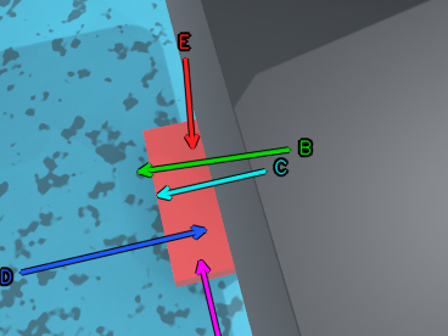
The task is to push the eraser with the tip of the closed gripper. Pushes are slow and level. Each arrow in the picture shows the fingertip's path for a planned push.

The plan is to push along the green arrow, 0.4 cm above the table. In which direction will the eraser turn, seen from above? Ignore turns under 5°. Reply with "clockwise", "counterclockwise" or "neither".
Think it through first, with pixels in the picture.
The push goes from (288, 149) to (140, 171).
In the picture, it goes mostly left.
The center of mass is at (189, 200).
The push's line passes above the center of mass.
Pushing left, above the center of mass, turns it counterclockwise.
Answer: counterclockwise
